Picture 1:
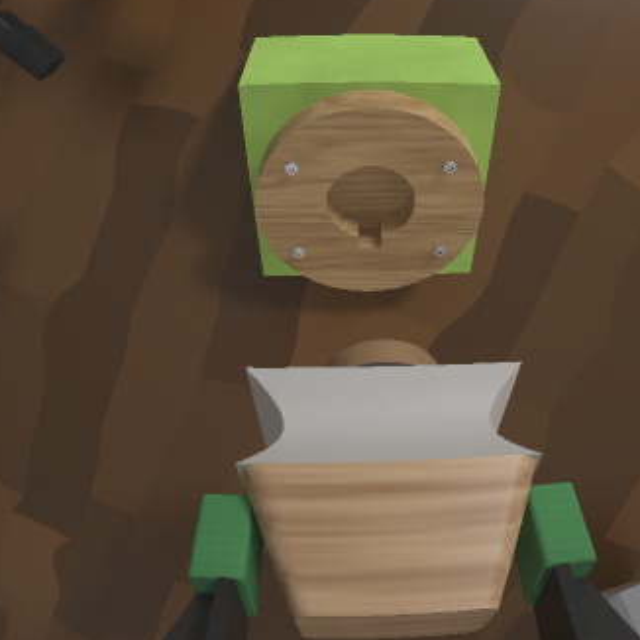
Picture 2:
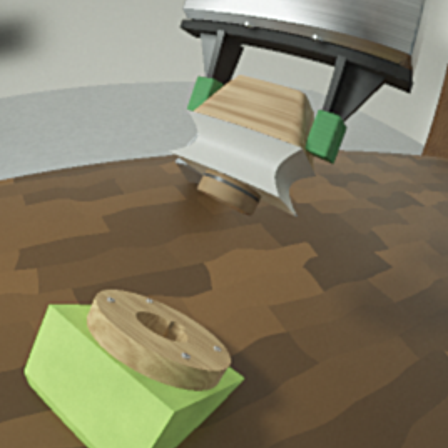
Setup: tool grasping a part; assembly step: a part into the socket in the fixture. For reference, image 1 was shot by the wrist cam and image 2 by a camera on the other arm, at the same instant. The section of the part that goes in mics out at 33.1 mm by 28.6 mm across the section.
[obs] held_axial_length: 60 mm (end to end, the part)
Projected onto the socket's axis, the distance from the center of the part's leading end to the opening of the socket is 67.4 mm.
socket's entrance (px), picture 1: (370, 203)
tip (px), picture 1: (380, 375)
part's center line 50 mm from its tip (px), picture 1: (392, 578)
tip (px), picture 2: (224, 202)
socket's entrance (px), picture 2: (162, 326)
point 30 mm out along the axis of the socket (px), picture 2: (189, 273)
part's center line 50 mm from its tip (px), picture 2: (268, 111)
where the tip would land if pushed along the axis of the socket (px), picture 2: (162, 326)
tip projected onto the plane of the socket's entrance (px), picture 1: (370, 203)

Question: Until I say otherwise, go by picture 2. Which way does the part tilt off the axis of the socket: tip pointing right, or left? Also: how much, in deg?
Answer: 0°
